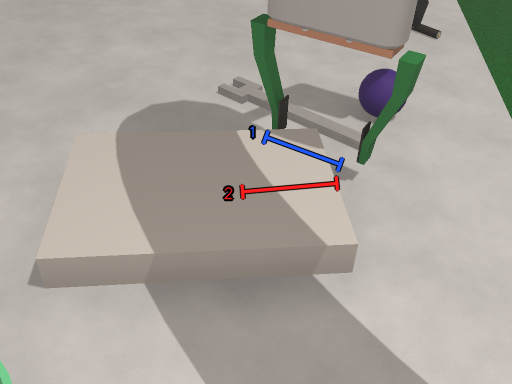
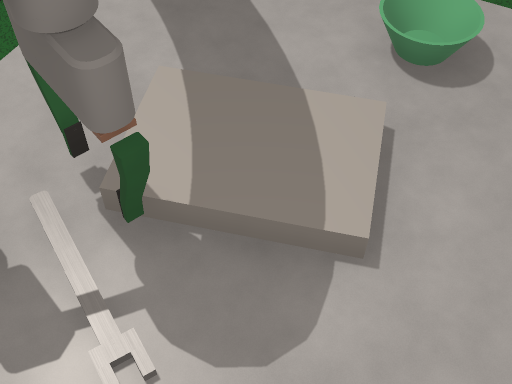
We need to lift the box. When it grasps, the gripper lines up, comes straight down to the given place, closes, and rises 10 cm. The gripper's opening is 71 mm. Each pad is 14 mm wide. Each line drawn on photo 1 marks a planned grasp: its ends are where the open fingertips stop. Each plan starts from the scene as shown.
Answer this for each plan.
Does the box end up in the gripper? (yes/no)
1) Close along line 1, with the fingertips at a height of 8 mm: no
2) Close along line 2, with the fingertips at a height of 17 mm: no
